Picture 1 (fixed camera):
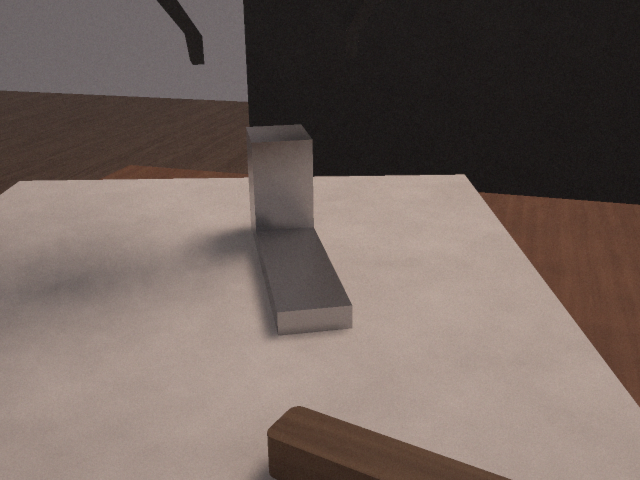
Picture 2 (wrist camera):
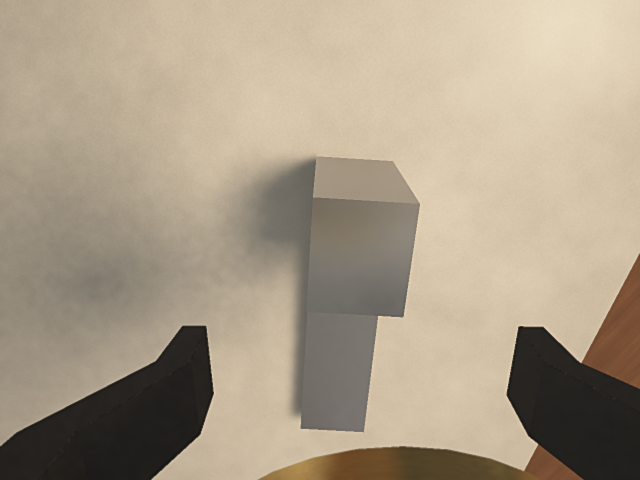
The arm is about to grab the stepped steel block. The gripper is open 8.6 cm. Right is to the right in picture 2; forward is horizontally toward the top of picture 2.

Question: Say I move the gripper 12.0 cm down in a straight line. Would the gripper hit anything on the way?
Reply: Yes.
